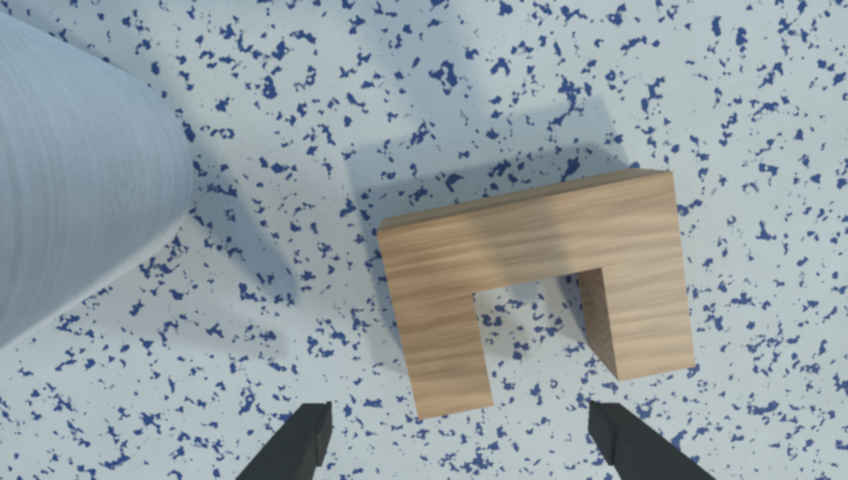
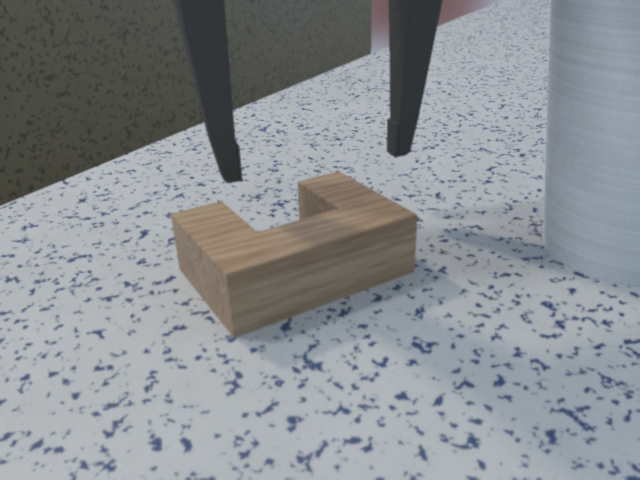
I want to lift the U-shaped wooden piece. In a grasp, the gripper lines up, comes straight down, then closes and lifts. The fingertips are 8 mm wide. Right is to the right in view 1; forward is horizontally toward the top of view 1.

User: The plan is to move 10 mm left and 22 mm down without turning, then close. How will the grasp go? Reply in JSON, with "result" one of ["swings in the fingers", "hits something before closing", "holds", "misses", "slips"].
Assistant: {"result": "holds"}

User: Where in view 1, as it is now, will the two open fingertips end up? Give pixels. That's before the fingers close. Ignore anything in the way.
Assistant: (310, 374) and (528, 373)

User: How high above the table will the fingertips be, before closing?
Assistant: 6 mm

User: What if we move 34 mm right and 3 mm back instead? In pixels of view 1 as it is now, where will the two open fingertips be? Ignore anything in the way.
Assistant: (469, 425) and (722, 425)

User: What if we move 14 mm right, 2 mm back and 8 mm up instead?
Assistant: (388, 440) and (660, 440)
